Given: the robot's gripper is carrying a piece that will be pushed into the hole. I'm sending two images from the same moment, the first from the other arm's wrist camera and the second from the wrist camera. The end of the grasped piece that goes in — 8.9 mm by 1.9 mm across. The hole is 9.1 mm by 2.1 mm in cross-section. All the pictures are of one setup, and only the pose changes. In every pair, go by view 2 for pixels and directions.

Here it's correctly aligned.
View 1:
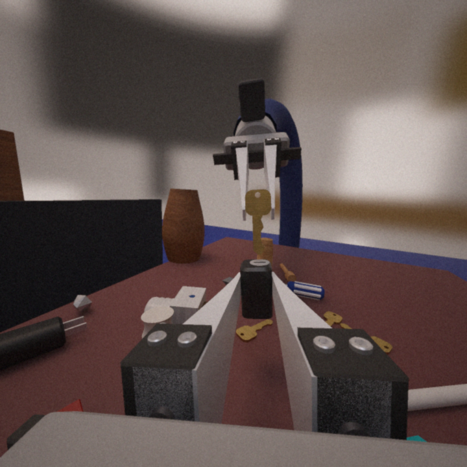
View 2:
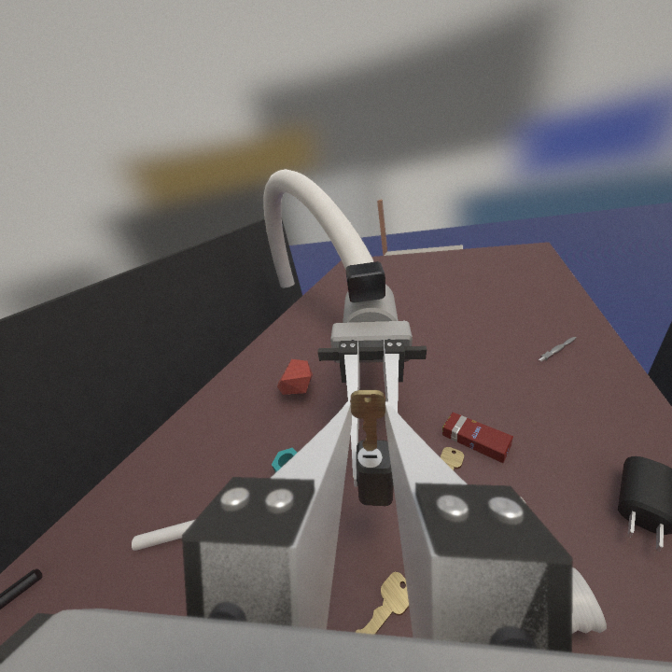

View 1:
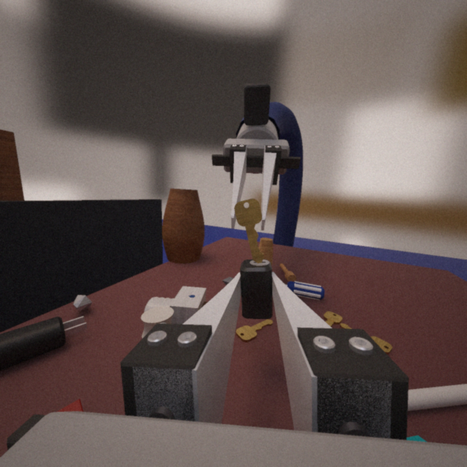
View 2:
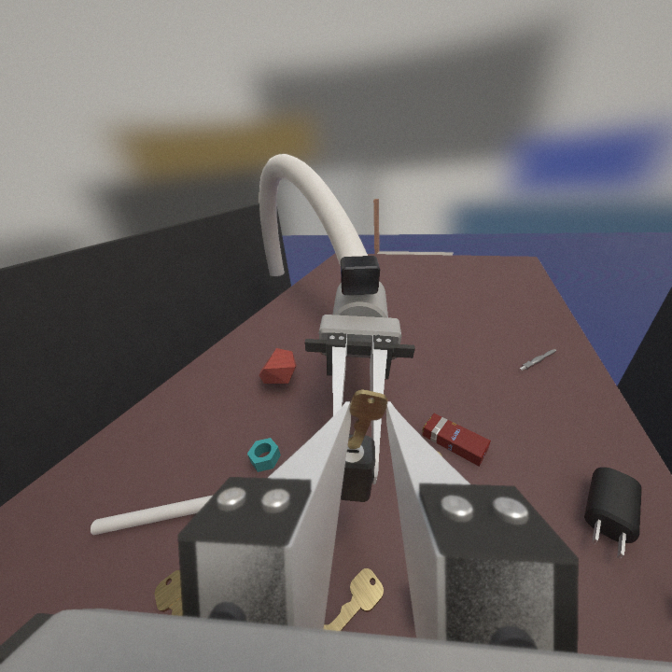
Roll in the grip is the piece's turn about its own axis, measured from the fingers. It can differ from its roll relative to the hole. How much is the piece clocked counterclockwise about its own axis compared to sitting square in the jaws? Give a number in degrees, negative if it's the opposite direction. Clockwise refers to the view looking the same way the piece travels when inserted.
0
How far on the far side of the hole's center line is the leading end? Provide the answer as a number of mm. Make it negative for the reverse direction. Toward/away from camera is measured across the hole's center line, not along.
2.1
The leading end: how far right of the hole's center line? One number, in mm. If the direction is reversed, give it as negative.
-0.1
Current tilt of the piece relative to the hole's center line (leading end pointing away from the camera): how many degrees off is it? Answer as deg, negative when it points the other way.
0
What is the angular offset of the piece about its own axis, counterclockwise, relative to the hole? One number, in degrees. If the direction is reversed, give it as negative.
0
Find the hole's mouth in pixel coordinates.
(351, 451)
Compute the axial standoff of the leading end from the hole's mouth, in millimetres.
0.4 mm
